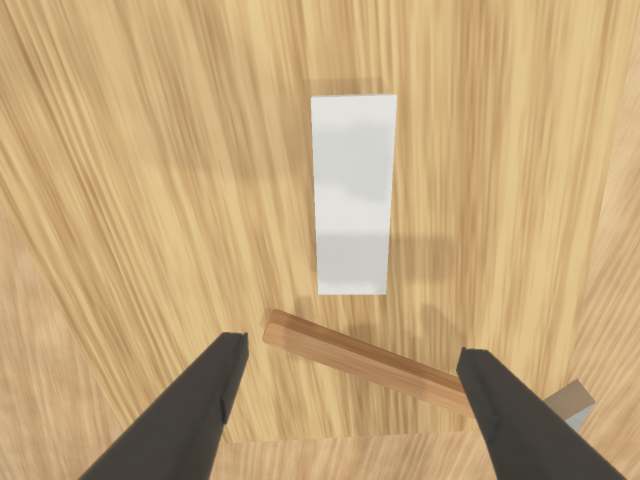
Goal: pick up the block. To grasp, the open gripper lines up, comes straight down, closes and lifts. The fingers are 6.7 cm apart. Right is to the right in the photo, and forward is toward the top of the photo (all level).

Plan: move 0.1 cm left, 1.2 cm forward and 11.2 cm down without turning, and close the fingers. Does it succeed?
Yes

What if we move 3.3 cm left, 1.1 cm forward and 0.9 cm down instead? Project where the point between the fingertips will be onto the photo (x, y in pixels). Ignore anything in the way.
[253, 303]

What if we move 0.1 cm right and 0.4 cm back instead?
[354, 361]
